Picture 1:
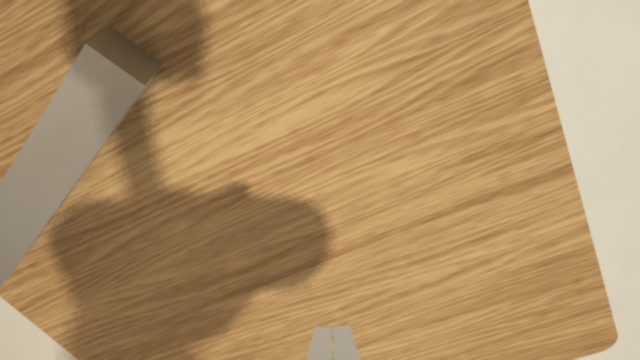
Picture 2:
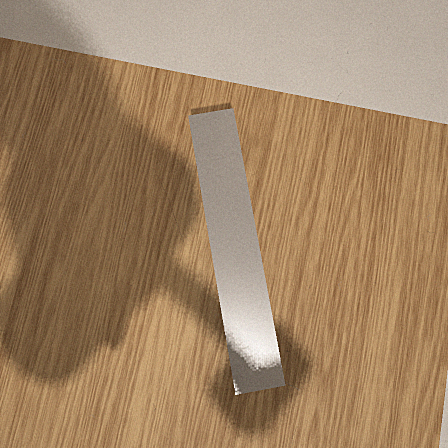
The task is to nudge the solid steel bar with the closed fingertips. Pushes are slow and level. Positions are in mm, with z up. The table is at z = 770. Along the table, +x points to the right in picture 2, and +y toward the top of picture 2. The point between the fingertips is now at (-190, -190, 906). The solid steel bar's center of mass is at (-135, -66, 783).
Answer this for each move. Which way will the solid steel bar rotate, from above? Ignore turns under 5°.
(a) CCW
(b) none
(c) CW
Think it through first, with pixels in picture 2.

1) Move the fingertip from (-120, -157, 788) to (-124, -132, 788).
Center of mass: (233, 244)
Path: (264, 420) to (255, 369)
The line of the push goes through the center of mass.
That leaves almost no lever to turn it.
Answer: b
